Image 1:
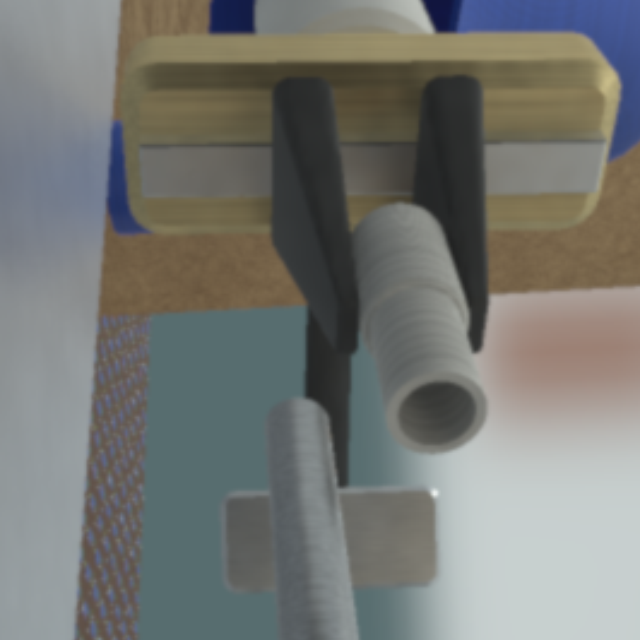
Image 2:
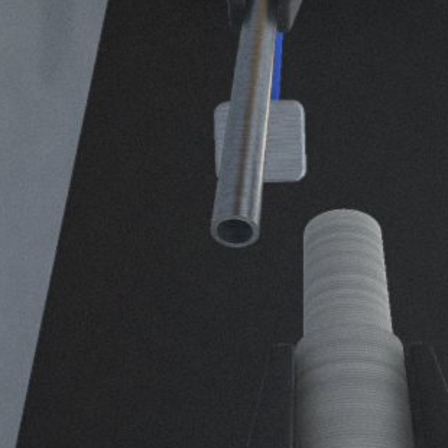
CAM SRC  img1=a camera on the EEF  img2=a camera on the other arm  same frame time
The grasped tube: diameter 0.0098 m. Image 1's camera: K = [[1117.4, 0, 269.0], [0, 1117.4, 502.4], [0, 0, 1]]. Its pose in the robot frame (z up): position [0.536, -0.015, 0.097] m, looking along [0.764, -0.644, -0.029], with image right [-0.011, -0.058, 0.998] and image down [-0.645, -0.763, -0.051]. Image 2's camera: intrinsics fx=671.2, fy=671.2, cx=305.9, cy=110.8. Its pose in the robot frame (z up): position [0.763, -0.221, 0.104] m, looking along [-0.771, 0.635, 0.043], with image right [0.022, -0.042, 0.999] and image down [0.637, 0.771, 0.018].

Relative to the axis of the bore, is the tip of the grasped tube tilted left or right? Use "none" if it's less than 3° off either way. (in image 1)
none

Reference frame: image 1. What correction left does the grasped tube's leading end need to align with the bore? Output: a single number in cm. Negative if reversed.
-2.13

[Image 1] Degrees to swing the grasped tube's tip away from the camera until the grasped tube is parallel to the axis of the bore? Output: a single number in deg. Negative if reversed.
0
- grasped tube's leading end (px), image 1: (296, 424)
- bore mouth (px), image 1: (436, 414)
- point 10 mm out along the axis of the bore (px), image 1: (446, 454)
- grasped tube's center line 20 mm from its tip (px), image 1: (305, 509)
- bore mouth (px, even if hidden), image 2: (342, 235)
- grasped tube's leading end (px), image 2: (234, 231)
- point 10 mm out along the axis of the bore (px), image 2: (340, 198)
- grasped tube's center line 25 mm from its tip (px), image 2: (244, 146)
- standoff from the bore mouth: 0.02 cm
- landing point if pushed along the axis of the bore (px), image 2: (234, 232)
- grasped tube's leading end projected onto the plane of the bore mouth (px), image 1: (296, 423)

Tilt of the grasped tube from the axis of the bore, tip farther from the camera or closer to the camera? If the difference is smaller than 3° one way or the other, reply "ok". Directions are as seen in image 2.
ok
